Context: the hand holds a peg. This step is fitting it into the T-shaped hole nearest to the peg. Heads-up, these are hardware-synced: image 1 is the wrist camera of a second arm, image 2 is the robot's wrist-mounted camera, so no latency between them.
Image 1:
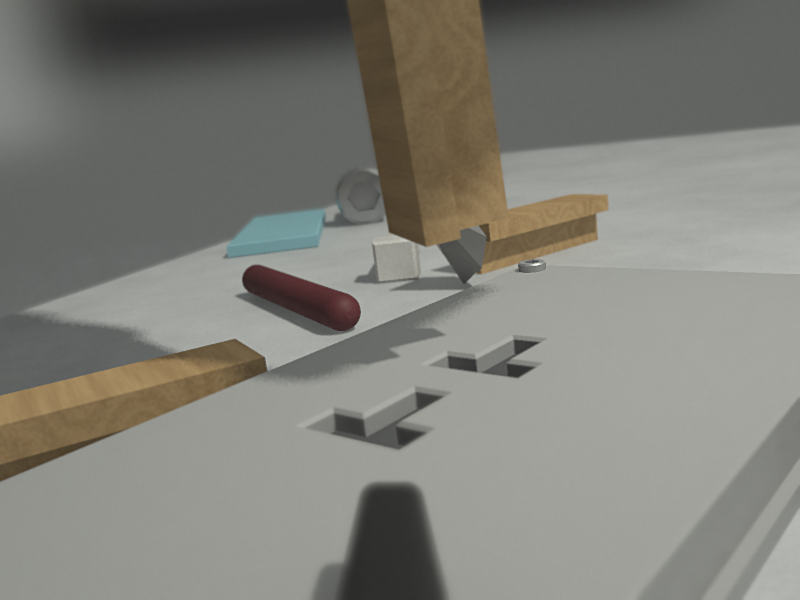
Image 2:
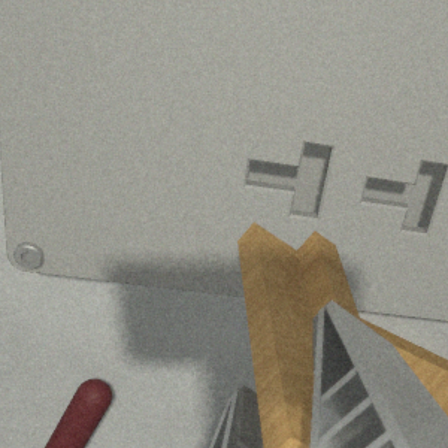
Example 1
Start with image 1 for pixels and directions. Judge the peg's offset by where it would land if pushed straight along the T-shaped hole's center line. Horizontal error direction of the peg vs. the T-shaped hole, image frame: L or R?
L
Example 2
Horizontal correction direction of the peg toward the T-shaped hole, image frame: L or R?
R
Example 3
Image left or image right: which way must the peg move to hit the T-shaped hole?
Image right
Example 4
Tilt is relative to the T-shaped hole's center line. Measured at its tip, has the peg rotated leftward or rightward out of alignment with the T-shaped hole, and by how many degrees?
Rightward, 2.7°
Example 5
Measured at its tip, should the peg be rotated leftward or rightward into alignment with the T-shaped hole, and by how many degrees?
Leftward, 2.7°
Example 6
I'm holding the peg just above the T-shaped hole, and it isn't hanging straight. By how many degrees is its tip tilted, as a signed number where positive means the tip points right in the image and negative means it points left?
2.7°
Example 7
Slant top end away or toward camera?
away
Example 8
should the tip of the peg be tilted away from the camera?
no
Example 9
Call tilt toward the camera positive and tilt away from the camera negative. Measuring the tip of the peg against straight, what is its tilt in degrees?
-3.2°
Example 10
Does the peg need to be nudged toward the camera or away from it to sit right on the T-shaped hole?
Toward it
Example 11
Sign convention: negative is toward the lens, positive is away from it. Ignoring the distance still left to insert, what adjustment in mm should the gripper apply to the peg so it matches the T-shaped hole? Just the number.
-5.9
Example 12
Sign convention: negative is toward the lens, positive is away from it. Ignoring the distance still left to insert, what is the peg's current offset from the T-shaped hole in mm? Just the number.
5.9
